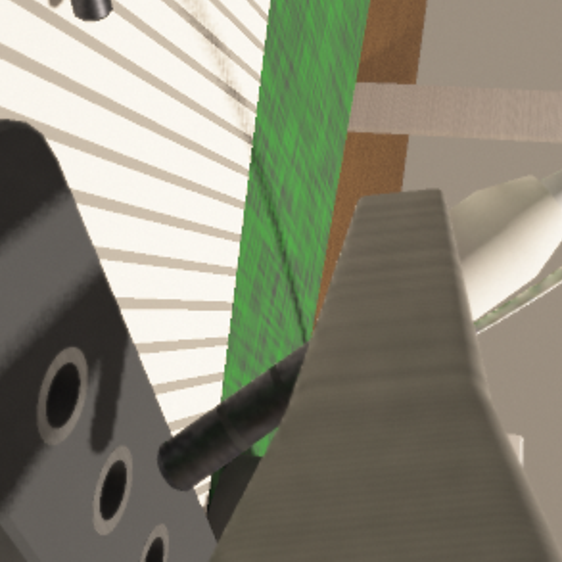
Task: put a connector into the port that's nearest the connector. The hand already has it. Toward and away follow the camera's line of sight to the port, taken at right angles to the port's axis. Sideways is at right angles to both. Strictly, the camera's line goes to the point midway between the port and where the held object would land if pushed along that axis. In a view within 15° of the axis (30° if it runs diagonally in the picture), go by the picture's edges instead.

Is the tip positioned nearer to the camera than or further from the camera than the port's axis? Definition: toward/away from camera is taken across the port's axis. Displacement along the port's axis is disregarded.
nearer
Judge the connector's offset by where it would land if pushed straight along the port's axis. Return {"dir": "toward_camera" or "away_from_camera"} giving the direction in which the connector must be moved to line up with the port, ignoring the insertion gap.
{"dir": "away_from_camera"}
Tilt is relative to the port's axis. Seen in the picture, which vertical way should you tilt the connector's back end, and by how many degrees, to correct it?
Down, 39.7°
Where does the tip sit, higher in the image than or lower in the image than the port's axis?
higher
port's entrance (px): (113, 489)
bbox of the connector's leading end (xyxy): [156, 456, 178, 489]
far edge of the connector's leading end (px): (174, 473)
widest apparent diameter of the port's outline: 62 px
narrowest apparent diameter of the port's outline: 23 px
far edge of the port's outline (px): (124, 490)
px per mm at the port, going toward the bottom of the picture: 8.9
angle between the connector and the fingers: 108.2°
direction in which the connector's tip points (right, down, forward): [-0.82, 0.55, -0.13]
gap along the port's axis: 8.6 mm
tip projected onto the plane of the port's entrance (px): (100, 465)
